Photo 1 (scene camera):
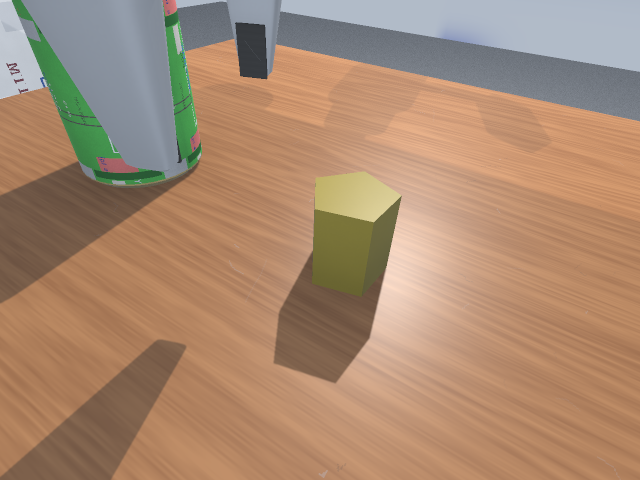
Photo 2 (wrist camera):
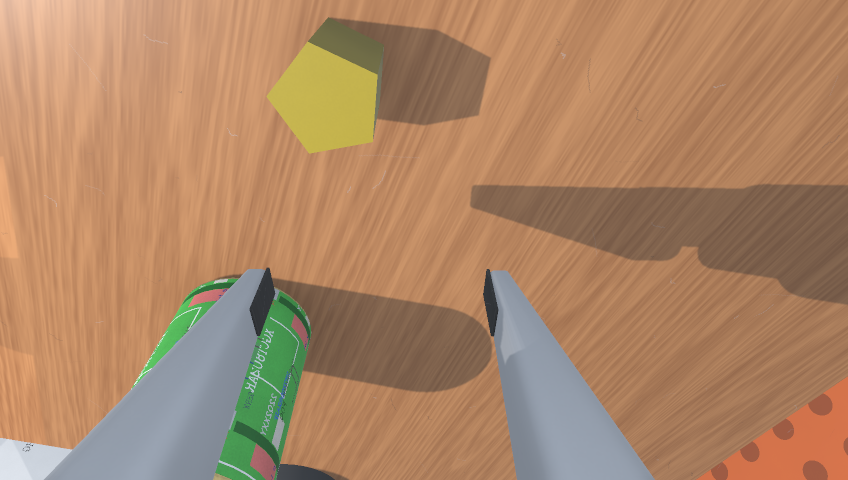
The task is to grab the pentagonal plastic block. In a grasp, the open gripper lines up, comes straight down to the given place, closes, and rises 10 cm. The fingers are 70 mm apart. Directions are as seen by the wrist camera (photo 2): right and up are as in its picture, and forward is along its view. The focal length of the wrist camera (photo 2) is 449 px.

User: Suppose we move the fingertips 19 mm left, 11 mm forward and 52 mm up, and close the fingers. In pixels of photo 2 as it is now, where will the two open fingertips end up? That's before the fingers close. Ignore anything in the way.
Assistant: [230, 129] and [428, 132]

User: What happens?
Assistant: It's held firmly, and lifts cleanly.

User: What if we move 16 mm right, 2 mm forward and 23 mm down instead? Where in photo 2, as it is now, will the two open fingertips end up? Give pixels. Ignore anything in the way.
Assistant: [323, 349] and [531, 349]

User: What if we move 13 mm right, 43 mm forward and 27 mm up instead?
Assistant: [337, 208] and [501, 210]
